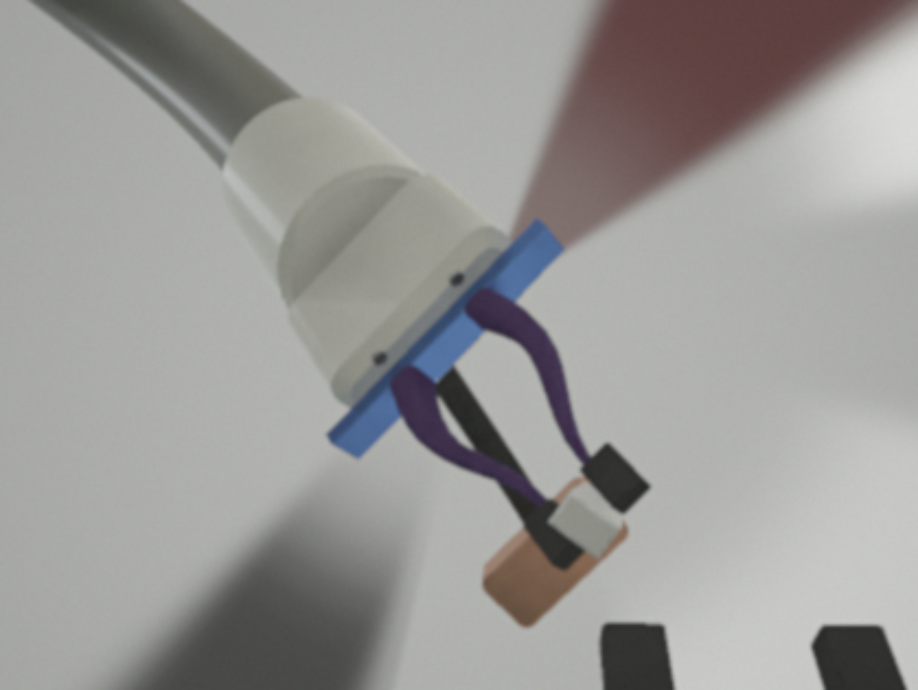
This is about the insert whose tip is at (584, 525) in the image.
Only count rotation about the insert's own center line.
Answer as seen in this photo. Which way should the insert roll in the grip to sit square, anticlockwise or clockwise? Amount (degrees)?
Clockwise, 10°
